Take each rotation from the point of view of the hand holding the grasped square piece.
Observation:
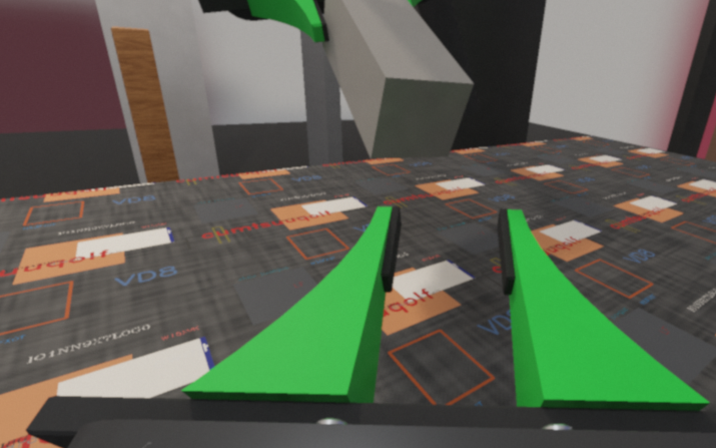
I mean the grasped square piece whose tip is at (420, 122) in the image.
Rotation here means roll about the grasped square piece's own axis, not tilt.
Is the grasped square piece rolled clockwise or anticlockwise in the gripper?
Anticlockwise
